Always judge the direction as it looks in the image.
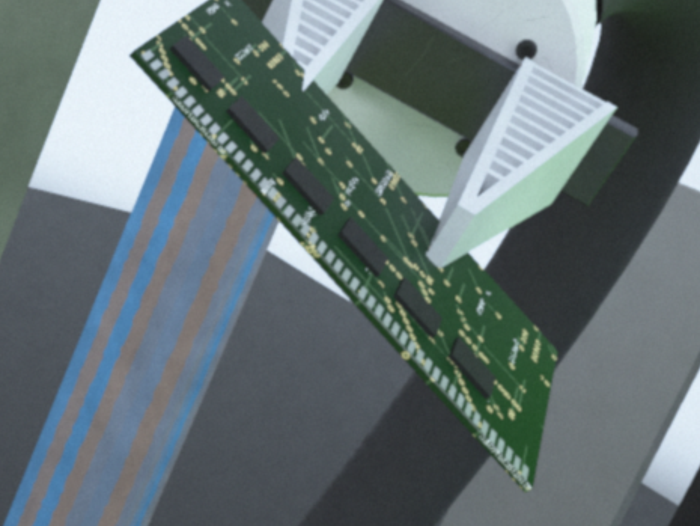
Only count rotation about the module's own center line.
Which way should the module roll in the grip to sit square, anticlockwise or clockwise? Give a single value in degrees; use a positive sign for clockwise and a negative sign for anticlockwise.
-20
